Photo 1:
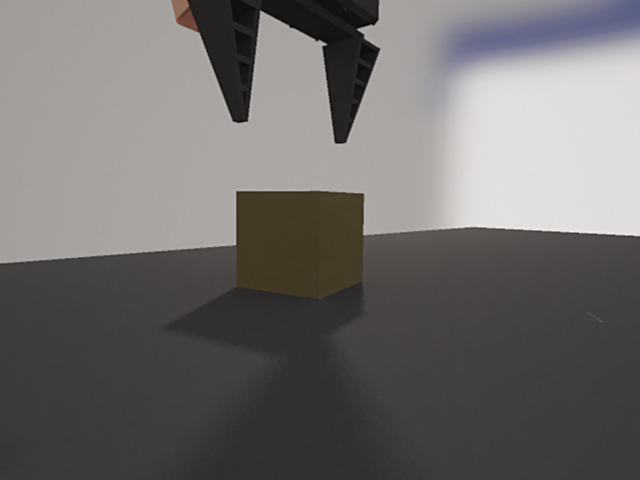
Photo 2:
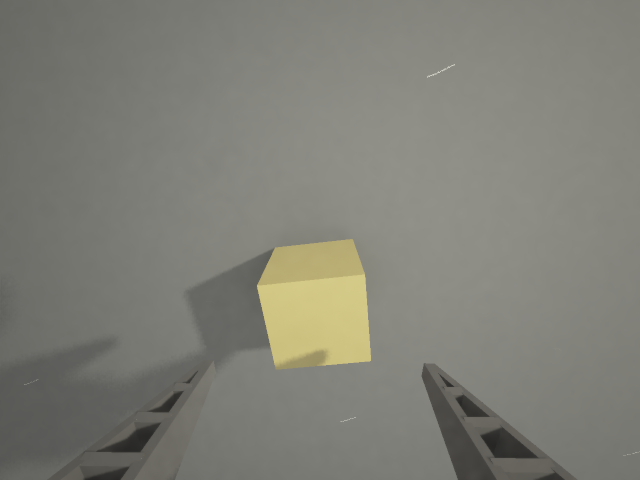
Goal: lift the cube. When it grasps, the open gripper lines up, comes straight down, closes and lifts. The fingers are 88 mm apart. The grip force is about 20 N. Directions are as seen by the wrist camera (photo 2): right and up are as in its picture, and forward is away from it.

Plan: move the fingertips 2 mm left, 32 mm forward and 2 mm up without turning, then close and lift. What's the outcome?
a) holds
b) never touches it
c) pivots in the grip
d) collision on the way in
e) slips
b
